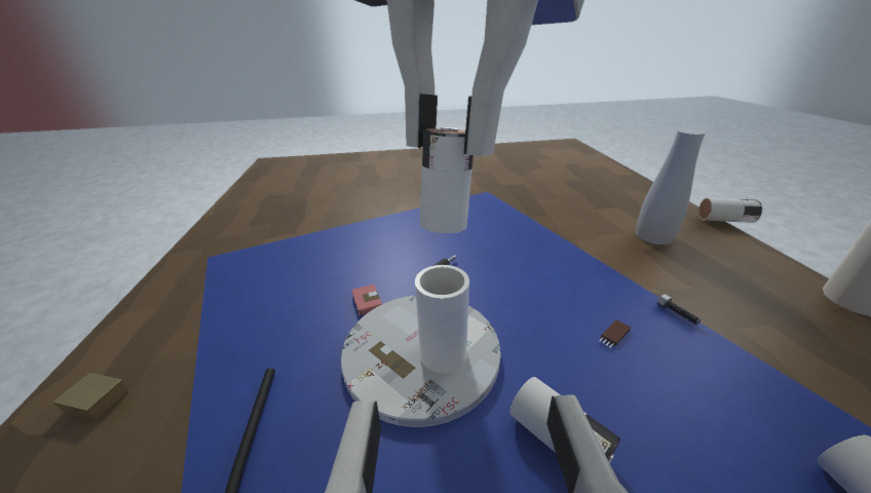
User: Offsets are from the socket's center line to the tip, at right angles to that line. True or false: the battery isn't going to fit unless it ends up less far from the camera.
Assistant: True

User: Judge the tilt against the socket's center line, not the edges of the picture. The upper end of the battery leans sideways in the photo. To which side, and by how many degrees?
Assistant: Right, 4.4°

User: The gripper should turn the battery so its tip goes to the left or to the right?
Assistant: So the tip goes to the right.

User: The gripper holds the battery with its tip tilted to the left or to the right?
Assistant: The tip is tilted to the left.

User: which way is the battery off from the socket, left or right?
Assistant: right

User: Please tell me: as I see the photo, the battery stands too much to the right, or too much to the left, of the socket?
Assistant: Too much to the right

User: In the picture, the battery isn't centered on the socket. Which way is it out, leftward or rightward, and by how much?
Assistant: Rightward, 1.2 mm

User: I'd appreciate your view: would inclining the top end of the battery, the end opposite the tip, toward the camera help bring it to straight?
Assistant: Yes

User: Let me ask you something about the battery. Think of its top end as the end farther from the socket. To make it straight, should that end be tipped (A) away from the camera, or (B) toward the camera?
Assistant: B

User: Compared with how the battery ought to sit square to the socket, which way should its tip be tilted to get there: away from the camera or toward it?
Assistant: Away from the camera
